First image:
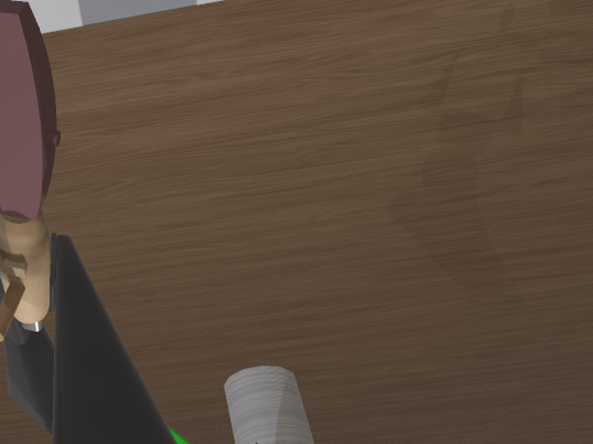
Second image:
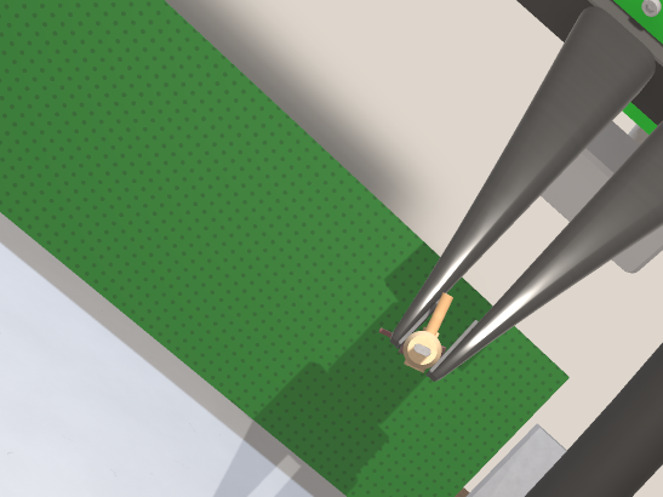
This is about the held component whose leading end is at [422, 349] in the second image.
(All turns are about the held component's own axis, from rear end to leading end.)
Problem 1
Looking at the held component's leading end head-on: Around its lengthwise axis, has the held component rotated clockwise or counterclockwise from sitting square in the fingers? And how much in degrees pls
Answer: Counterclockwise, 17°
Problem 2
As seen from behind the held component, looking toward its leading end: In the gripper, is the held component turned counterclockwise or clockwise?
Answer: Clockwise
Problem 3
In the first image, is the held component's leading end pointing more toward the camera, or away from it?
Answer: Away
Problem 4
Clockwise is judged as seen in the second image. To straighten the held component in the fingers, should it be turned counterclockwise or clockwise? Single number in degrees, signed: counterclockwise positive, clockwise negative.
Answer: -17
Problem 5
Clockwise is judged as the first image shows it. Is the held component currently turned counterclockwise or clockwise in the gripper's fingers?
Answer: Clockwise
